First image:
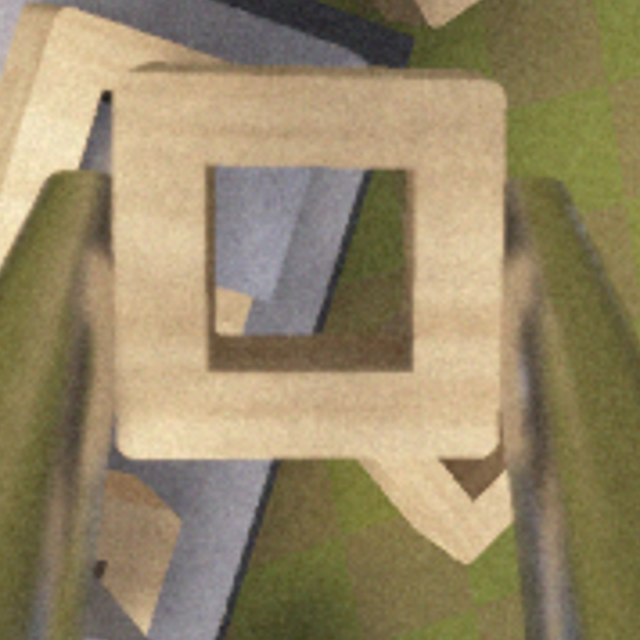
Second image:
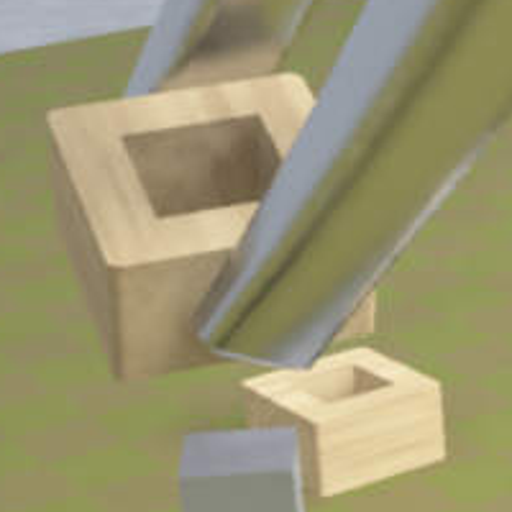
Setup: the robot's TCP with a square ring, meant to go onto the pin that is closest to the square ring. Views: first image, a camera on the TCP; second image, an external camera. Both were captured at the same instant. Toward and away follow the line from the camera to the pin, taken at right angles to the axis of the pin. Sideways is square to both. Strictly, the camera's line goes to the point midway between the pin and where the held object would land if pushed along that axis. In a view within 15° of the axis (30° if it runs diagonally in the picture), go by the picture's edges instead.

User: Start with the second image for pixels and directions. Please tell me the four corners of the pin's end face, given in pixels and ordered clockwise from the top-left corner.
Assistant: x=186, y=433, x=296, y=426, x=293, y=470, x=177, y=478
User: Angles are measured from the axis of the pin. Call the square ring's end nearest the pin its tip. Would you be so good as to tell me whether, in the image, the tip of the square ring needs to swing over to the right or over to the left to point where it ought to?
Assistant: It needs to swing 4° over to the right.
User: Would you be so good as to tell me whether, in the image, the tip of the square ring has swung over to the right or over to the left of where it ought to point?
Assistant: It has swung 4° over to the left.
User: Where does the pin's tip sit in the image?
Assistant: x=238, y=451
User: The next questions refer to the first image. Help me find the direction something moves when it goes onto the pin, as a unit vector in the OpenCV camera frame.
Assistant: [-0.47, -0.18, 0.86]
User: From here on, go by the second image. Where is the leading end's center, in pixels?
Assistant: x=212, y=279
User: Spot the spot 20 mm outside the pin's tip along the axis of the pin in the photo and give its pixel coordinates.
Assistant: x=224, y=311
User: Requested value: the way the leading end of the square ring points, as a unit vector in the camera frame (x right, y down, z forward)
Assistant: [-0.07, 0.75, 0.66]
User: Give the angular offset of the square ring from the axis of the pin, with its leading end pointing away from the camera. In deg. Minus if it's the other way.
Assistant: 20
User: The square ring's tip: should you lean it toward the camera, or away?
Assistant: toward
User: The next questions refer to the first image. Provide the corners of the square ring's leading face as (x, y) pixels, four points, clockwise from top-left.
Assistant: x=131, y=61, x=488, y=70, x=480, y=411, x=135, y=412
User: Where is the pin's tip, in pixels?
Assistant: x=228, y=217
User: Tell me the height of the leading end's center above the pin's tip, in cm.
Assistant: 2.46 cm
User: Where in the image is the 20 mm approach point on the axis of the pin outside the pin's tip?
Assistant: x=290, y=245
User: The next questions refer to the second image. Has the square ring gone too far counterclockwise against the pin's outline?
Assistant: Yes
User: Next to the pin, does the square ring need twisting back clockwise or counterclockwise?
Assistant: clockwise
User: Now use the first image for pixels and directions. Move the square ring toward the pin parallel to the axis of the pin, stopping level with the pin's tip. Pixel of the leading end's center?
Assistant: x=231, y=207
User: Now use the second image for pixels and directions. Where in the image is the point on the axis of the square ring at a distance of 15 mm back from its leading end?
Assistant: x=209, y=186
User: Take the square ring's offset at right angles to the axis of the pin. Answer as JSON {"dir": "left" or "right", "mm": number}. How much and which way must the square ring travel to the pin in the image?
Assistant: {"dir": "right", "mm": 1.1}
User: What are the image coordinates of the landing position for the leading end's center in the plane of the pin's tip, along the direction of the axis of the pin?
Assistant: x=229, y=452
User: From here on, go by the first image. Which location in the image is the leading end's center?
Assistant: x=311, y=241
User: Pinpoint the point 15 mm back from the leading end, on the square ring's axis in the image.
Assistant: x=310, y=264
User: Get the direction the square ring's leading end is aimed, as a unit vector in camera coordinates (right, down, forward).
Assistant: [-0.14, -0.17, 0.98]
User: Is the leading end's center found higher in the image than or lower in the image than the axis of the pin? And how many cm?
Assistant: Higher, 0.12 cm
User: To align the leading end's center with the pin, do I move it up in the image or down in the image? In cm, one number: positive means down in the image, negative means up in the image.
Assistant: 0.12
